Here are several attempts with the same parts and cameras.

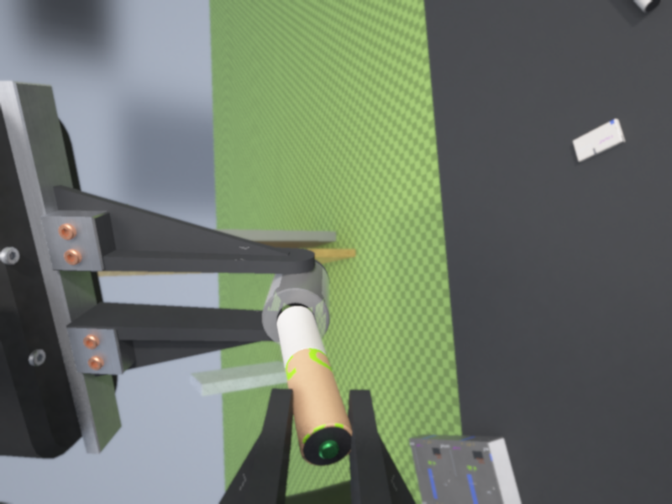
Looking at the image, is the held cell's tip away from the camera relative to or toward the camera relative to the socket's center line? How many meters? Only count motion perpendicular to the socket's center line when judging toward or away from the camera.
0.0000 m
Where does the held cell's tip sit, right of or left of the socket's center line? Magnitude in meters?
0.0001 m right
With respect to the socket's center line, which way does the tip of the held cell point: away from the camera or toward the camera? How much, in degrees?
2 degrees toward

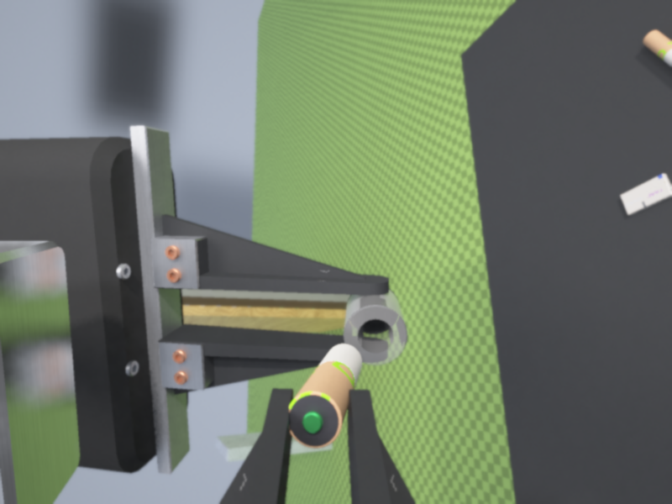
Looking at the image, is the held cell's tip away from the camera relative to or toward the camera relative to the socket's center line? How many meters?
0.0053 m away
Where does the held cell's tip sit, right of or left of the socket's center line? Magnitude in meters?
0.0092 m left
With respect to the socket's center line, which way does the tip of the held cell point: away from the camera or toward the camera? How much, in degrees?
11 degrees away

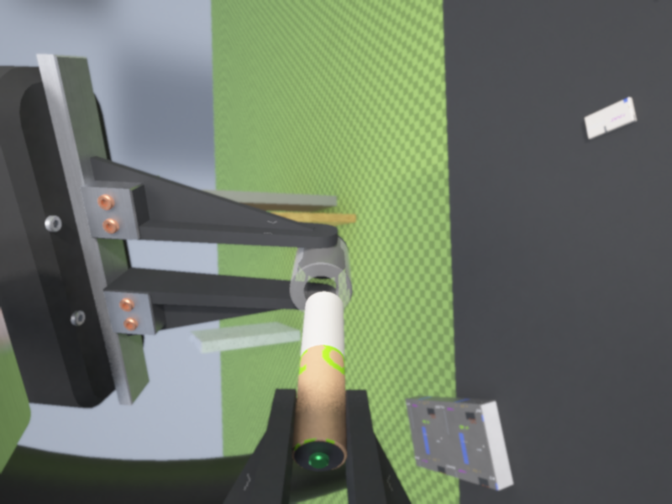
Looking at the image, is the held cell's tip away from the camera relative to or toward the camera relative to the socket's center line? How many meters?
0.0024 m toward
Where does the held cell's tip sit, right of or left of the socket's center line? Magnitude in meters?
0.0011 m right
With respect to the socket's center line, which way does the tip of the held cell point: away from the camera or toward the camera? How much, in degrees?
9 degrees toward

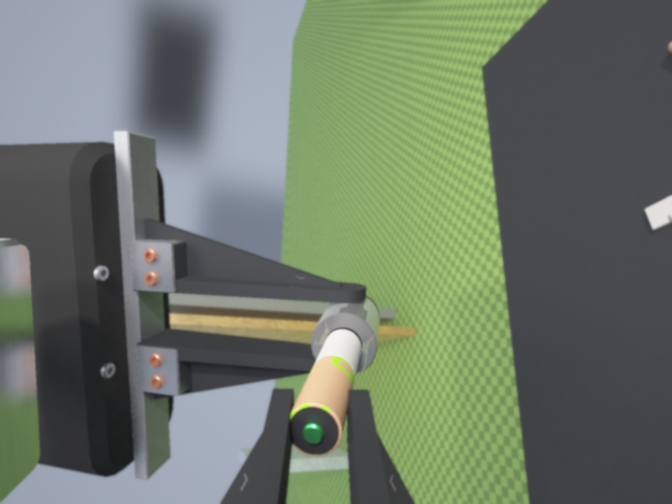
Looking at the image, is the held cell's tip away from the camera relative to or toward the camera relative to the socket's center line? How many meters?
0.0000 m
